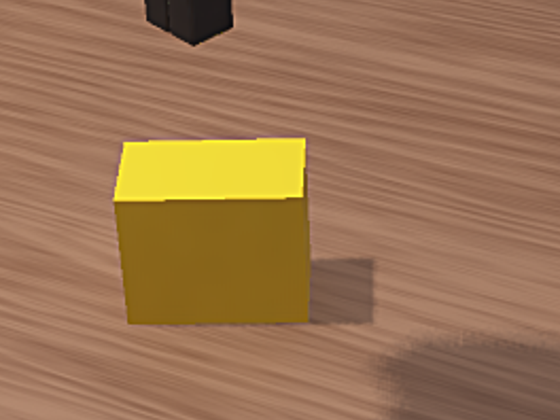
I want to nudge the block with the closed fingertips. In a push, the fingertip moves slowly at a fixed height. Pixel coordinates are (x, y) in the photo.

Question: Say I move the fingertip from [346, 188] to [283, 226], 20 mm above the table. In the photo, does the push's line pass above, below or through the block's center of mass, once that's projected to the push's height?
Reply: Below it

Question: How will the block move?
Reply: It slides, and turns clockwise by about 10° (seen from above).
